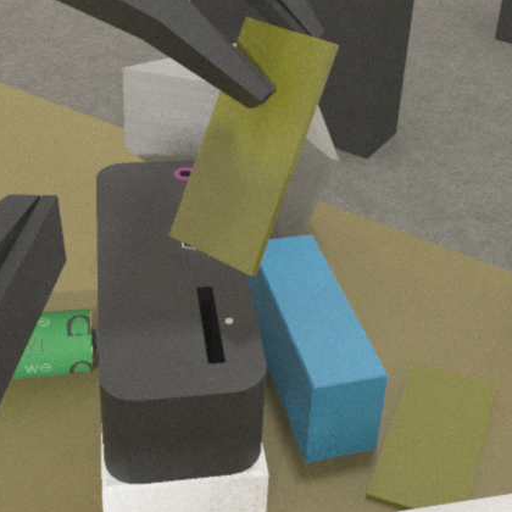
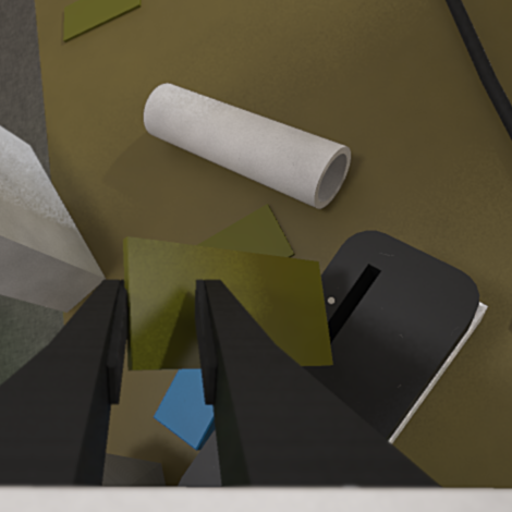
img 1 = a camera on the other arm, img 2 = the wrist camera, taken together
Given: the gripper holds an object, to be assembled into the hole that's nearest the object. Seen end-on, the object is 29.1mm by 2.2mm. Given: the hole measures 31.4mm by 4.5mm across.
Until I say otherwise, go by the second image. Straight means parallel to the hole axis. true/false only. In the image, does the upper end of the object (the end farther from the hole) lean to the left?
true

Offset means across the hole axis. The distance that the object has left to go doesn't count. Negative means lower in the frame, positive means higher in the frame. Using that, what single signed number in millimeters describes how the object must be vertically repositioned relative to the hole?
+4 mm

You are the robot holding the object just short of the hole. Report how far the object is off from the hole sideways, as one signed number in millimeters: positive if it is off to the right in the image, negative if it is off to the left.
-4 mm

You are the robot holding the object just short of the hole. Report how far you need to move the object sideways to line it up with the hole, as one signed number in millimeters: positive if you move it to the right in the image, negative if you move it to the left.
+4 mm

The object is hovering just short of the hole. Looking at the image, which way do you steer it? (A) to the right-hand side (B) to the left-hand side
A

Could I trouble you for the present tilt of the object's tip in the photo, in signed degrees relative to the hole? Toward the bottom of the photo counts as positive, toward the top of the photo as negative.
-4°

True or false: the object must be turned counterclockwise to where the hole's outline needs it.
False

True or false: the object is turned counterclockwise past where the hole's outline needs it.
True

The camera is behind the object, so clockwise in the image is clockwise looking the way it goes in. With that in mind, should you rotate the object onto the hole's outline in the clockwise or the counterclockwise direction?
Rotate it in the clockwise direction.
